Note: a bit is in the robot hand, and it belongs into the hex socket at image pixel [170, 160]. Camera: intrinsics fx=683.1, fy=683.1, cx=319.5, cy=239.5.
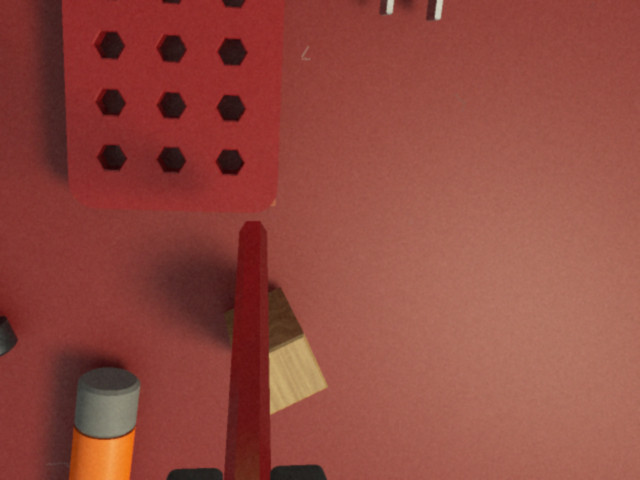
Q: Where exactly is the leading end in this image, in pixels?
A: [253, 231]
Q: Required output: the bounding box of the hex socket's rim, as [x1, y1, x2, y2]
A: [157, 147, 184, 172]
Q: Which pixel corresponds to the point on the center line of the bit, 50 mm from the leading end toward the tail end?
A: [249, 375]
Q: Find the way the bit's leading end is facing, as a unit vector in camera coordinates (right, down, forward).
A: [-0.08, -0.47, 0.88]
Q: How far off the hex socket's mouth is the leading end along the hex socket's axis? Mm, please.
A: Unclear from nearly end-on: about 10 to 28 mm. A side view would settle it.
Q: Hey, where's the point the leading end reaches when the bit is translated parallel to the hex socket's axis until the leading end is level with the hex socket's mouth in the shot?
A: [252, 213]
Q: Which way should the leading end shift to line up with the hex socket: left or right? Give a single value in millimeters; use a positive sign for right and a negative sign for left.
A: -19
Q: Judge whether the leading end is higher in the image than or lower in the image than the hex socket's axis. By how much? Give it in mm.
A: Lower, 14 mm
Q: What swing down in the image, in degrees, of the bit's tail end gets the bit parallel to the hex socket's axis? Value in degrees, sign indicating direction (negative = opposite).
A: -14
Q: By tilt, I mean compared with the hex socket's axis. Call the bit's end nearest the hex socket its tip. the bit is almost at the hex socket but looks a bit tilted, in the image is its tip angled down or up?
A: its tip is angled up.
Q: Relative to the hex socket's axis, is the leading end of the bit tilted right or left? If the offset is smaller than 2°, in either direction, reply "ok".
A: ok
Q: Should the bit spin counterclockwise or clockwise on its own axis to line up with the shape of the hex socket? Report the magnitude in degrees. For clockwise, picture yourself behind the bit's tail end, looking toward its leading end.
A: Clockwise, 1°
